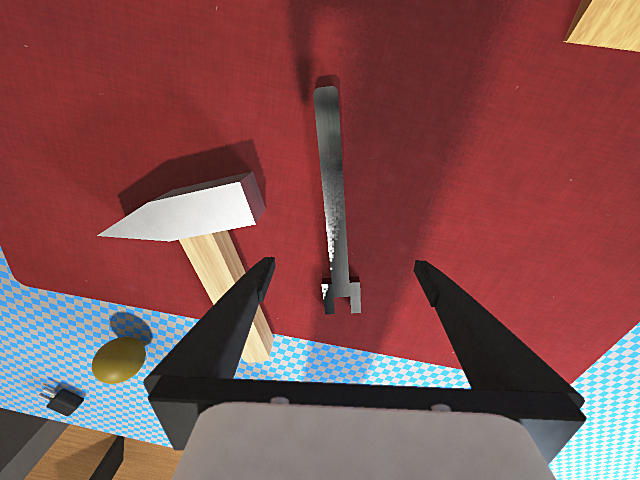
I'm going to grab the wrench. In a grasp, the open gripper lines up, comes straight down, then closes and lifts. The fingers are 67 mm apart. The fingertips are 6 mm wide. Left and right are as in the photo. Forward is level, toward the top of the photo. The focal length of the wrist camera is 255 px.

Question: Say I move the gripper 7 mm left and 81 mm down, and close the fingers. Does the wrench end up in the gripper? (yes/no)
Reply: no
